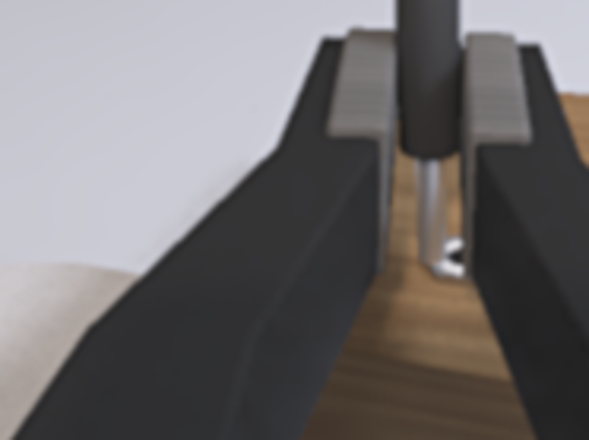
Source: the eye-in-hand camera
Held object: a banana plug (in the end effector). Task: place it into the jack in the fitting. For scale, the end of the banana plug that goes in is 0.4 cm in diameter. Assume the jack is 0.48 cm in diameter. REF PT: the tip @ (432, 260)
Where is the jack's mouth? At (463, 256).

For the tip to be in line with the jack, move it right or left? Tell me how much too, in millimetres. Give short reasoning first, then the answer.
Tip at (432, 260), jack at (463, 256)
Gap along the axis ≈ 1.9 mm
Pushed straight in, it lands at (432, 272)
Its miss has a component of 31.5 px left
Scale that way ≈ 7.18 px/mm
Offset = 31.5 / 7.18 = 4.4 mm
Answer: right, 4.4 mm
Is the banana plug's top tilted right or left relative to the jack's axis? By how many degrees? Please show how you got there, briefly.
Tip at (432, 260)
30 mm back along its center line: (428, 63)
If it were straight, that would be at (422, 60)
The difference has a component of 6.4 px right
At about 7.72 px/mm, that's 6.4 / 7.72 = 0.8 mm
Its top leans asin(0.8 / 30) = 2° that way, so its tip points left
Answer: right, 2°
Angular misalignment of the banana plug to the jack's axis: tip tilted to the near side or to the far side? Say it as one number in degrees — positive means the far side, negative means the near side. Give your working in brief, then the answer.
If it were straight, the banana plug would be seen about 57° from end-on
It's seen about 55° from end-on
Its top leans 57 - 55 = 2° to the near side, so its tip points to the far side
Answer: 2
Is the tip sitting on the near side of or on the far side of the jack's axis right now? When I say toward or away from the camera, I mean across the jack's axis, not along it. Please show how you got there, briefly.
Tip at (432, 260), jack at (463, 256)
Gap along the axis ≈ 1.9 mm
Pushed straight in, it lands at (432, 272)
Its miss has a component of 14.5 px to the near side
Scale that way ≈ 4.14 px/mm
Offset = 14.5 / 4.14 = 3.5 mm
Answer: near side
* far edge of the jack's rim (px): (463, 247)
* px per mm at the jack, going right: 7.1
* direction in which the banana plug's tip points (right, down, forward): [0.04, 0.94, 0.33]
